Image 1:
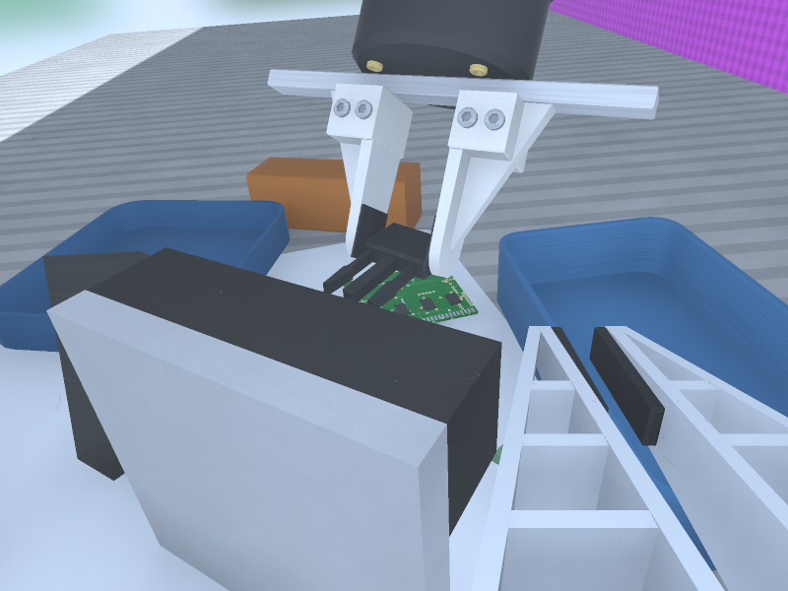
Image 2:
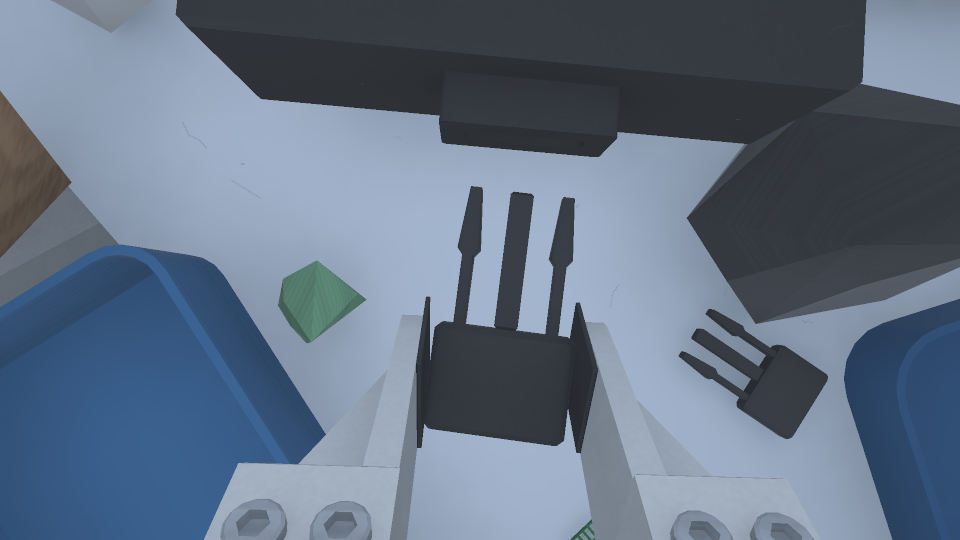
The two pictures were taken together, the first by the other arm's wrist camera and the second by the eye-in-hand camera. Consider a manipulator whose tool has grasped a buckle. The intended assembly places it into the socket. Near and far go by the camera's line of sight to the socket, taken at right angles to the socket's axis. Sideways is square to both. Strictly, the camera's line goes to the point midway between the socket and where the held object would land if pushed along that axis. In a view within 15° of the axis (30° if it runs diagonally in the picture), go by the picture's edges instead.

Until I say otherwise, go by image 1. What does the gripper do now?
Swing the buckle's back end 2° up in the image, pivoting on its tip. Roll it 5° clockwise, as seen from its back end. Then guide it straight in.

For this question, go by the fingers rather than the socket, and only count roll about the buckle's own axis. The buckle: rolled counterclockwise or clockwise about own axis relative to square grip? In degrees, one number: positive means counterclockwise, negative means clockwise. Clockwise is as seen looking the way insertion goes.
5

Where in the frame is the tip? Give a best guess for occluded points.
(347, 297)

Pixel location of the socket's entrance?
(328, 315)

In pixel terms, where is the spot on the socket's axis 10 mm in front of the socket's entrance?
(349, 297)

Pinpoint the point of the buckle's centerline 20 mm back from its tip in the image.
(386, 266)

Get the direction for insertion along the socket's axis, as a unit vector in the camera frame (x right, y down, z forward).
[-0.51, 0.49, -0.71]

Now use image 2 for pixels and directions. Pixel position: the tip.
(522, 194)

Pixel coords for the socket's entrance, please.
(524, 140)

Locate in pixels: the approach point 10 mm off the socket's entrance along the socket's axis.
(520, 197)

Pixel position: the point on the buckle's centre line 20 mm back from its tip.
(507, 309)

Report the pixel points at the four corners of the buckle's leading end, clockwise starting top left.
(470, 185), (575, 198), (572, 202), (472, 190)

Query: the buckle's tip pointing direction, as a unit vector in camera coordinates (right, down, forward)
[0.13, -0.99, 0.05]

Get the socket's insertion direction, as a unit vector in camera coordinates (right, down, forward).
[0.08, -1.00, 0.05]

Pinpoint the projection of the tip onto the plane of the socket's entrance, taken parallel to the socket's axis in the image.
(526, 140)

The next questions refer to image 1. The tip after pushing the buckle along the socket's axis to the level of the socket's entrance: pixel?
(327, 314)

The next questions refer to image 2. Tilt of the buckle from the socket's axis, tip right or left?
Right

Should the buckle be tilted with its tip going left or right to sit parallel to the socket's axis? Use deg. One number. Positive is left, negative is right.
3
